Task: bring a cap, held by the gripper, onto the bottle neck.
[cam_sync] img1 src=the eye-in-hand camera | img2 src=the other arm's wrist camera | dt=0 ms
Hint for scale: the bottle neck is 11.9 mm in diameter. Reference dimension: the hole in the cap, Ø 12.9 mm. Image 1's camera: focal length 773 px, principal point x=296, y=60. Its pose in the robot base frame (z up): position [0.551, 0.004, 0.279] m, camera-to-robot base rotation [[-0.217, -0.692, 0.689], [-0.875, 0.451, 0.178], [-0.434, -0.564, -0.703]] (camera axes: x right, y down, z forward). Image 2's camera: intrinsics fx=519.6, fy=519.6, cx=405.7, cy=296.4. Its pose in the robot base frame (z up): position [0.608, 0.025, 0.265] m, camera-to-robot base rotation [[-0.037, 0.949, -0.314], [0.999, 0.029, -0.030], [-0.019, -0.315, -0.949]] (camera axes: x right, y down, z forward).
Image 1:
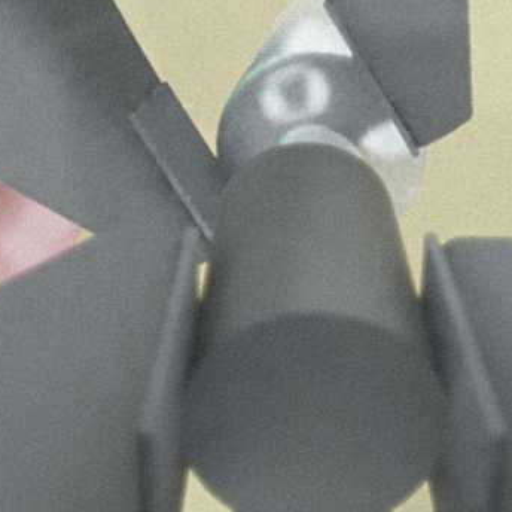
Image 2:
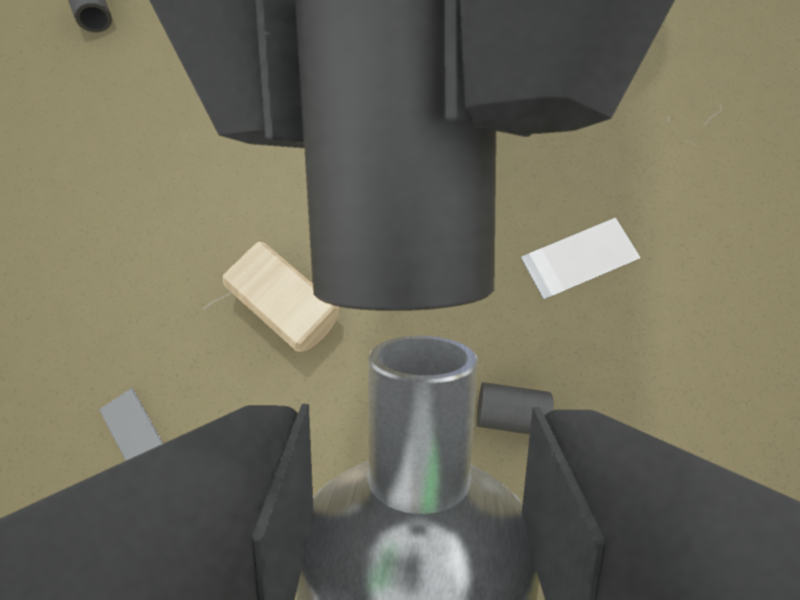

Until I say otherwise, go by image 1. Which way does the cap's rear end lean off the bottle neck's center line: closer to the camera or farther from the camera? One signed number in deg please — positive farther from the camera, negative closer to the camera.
3

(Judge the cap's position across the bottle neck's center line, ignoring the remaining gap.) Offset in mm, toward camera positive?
4.2 mm

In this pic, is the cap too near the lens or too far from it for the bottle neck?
Too near

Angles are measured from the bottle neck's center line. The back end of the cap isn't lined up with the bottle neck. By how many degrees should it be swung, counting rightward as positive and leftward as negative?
-6°

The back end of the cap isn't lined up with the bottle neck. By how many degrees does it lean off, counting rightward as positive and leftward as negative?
+6°
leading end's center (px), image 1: x=305, y=223
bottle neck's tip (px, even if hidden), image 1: x=309, y=225
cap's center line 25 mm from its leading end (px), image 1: x=312, y=410
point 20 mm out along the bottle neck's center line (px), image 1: x=294, y=329
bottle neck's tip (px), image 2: x=422, y=355
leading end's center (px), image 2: x=403, y=291
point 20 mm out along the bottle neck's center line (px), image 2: x=428, y=164
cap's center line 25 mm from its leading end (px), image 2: x=397, y=8
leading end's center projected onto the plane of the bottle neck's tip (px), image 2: x=402, y=369
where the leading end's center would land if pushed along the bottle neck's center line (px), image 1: x=310, y=189

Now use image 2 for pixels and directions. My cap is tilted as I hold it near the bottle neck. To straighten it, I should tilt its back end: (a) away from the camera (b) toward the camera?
b

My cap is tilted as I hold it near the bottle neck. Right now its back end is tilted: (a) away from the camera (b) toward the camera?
a
